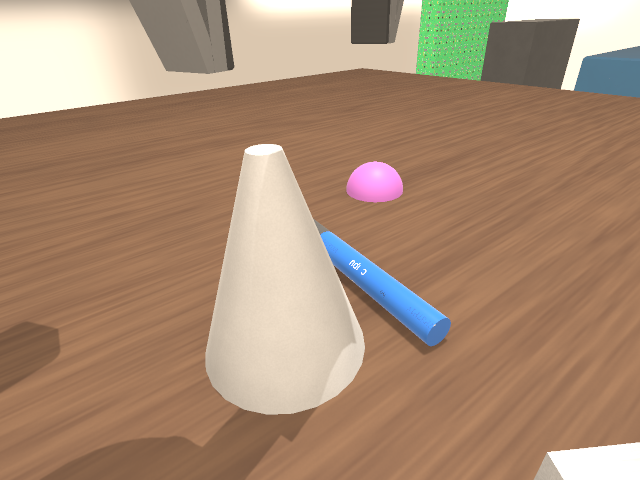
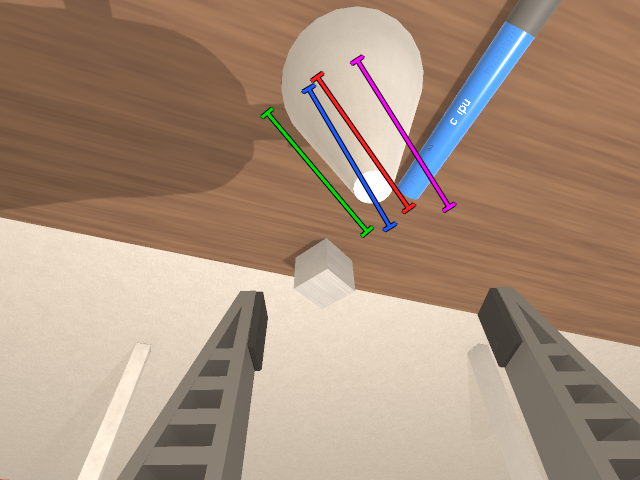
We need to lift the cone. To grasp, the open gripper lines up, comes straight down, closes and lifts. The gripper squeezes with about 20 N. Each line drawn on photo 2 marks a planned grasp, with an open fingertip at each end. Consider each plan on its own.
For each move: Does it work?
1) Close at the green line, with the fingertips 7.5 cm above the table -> No.
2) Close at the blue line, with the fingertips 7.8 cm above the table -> Yes.
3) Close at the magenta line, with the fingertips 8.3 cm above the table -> No.
